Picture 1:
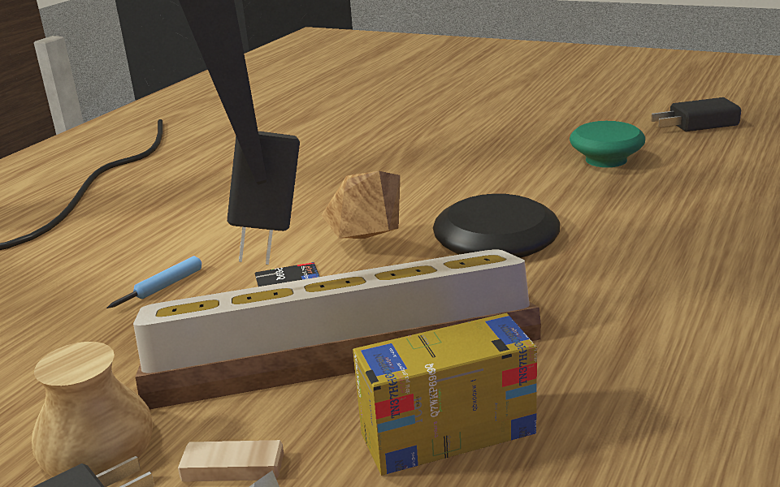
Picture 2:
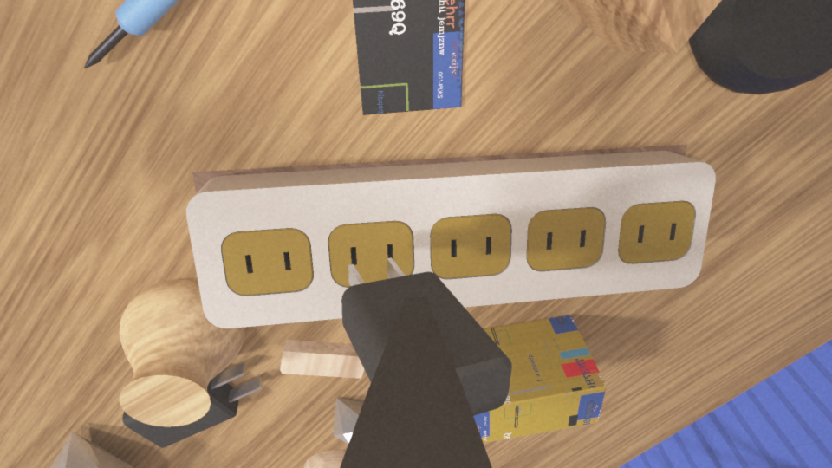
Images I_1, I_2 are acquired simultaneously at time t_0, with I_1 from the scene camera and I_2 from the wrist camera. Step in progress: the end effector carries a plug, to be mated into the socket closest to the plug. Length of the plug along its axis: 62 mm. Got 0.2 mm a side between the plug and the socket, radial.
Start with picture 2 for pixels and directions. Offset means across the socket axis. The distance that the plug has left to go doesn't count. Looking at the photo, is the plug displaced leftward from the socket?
Yes
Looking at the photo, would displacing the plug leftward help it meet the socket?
No
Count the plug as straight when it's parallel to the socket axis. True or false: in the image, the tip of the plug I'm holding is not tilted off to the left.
False
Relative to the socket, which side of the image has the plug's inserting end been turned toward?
Left
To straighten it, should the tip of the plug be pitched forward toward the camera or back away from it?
The tip should be pitched back away from the camera.
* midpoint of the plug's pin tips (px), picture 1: (253, 262)
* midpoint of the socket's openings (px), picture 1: (262, 295)
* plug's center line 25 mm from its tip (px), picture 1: (259, 211)
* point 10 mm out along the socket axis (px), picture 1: (259, 275)
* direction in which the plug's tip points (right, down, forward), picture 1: [-0.14, 0.96, 0.22]
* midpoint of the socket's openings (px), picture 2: (372, 254)
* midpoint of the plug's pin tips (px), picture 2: (369, 269)
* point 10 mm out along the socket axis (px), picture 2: (374, 265)
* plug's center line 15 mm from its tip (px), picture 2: (385, 293)
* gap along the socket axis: 17 mm
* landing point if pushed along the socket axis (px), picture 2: (367, 250)
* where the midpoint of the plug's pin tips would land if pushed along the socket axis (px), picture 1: (258, 295)
